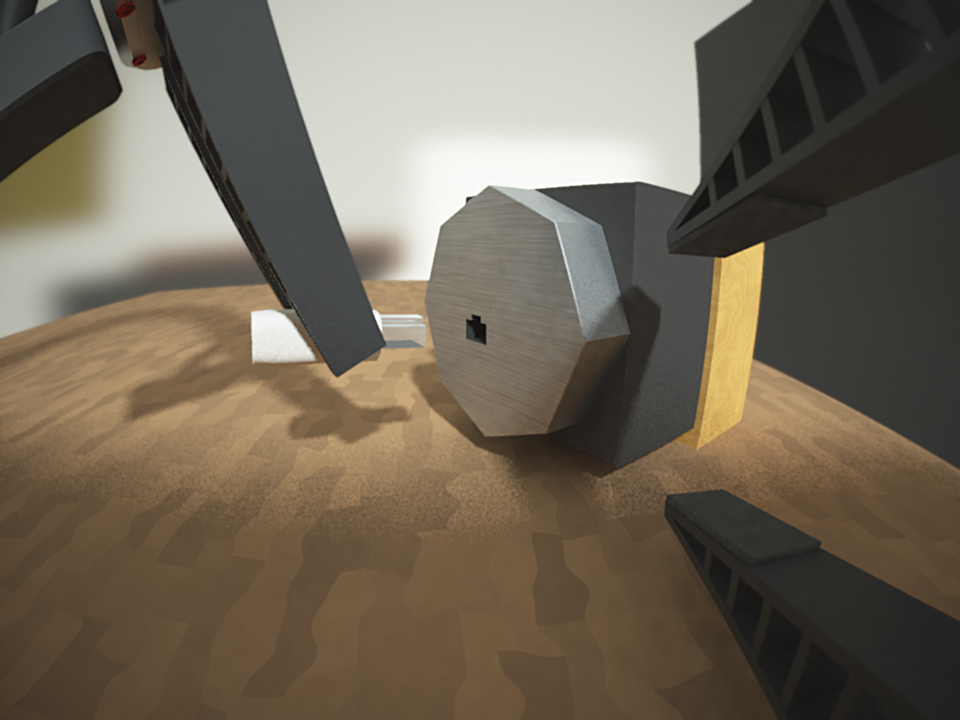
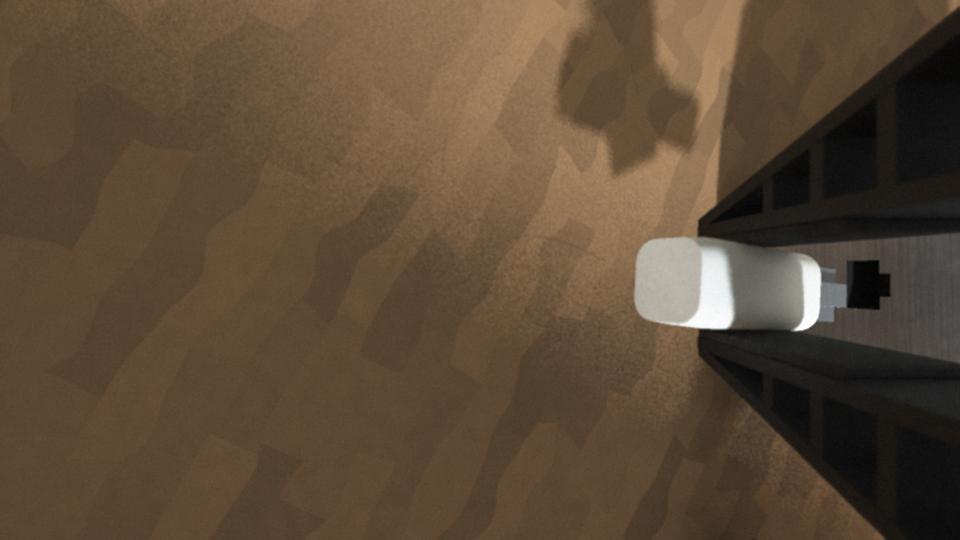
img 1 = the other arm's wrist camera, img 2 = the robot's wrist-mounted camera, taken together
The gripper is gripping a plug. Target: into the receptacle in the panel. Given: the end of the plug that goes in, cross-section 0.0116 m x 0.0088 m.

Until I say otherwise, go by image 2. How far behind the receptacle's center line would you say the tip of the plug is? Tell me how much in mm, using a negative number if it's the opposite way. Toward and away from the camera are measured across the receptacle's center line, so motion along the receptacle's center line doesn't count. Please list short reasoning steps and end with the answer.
Image 2: tip at [818, 295], receptacle at [862, 284]
Image 1: tip at [419, 333], receptacle at [475, 331]
Let g be the gap along the axis, d the offset away from image 2's camera, and s the offset downward in image 2
s ≈ 1.7 mm
In image 2 it looks 8.1 mm out along the axis: 0.44 g + 0.9 d - 0.01 s = 8.1
In image 1 it looks 17.7 mm out along the axis: 0.83 g + 0.07 d - 0.56 s = 17.7
Solving: g = 22.6 mm, d = -2.1 mm
=> -2.1

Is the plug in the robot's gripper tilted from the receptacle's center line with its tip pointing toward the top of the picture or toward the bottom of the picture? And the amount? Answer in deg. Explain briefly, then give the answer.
Tip at [818, 295]
50 mm back along its center line: [673, 280]
If it were straight, that would be at [654, 308]
The difference has a component of 25.6 px toward the top of the picture
At about 5.6 px/mm, that's 25.6 / 5.6 = 4.6 mm
Its back end leans asin(4.6 / 50) = 5° that way, so its tip points toward the bottom of the picture
=> down, 5°

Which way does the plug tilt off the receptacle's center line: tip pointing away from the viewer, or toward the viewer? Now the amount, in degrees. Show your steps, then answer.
If it were straight, the plug would be seen about 30° from end-on
It's seen about 25° from end-on
Its back end leans 30 - 25 = 5° toward the viewer, so its tip points away from the viewer
=> away, 5°

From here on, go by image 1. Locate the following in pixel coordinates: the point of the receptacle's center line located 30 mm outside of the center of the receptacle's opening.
[397, 342]

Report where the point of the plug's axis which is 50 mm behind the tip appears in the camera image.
[259, 337]

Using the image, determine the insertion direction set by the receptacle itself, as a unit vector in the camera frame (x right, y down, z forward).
[0.82, -0.15, 0.56]

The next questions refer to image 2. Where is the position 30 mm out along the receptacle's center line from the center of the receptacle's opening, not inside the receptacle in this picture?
[787, 289]

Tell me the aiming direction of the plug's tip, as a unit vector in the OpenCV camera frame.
[0.86, 0.08, 0.50]

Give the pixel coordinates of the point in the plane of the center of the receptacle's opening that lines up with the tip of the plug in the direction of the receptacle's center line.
[873, 290]

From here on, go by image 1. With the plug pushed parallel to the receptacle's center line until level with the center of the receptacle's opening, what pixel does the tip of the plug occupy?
[478, 325]

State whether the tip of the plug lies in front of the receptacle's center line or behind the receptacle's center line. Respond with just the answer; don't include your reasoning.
in front

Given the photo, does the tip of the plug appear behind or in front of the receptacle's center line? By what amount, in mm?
in front, 1.9 mm
